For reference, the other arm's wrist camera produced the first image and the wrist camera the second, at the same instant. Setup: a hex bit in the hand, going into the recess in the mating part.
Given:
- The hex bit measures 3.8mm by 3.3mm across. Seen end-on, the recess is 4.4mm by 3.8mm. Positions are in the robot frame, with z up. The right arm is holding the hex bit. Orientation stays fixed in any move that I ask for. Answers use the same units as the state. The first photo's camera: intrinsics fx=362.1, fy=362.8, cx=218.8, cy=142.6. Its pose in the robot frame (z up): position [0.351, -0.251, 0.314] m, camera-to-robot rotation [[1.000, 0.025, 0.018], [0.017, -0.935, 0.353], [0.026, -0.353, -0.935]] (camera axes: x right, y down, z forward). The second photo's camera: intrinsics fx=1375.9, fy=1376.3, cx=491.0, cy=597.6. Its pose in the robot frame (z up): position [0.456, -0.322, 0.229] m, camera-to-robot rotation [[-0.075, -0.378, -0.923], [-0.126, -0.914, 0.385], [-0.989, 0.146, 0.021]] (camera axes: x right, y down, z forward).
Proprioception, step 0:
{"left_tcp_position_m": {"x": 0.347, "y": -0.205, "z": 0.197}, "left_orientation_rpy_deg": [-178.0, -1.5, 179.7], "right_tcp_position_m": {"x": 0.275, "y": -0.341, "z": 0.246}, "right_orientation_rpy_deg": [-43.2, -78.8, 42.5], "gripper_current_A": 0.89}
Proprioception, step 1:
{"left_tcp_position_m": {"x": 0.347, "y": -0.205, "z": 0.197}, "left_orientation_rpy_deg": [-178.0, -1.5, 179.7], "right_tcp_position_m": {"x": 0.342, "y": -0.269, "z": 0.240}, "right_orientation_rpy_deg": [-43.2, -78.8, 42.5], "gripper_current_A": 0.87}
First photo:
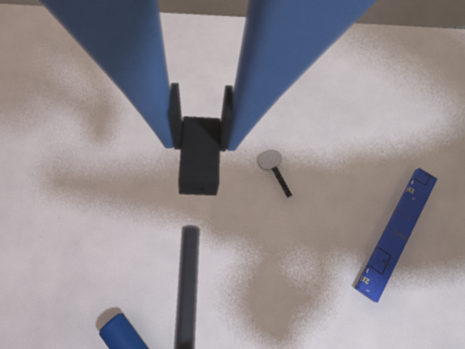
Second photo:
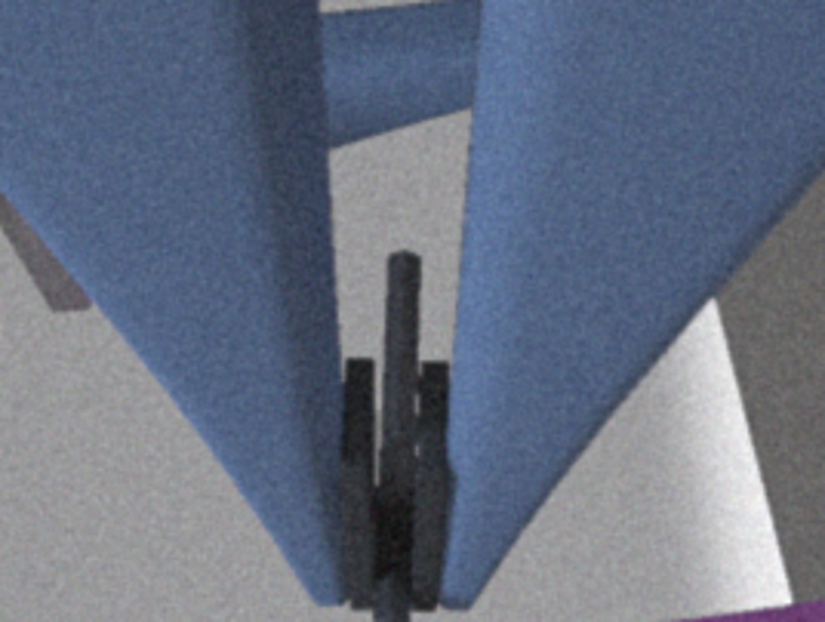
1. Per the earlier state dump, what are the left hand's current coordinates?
{"x": 0.347, "y": -0.205, "z": 0.197}
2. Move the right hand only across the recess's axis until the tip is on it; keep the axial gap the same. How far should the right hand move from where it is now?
{"x": 0.000, "y": -0.004, "z": -0.036}
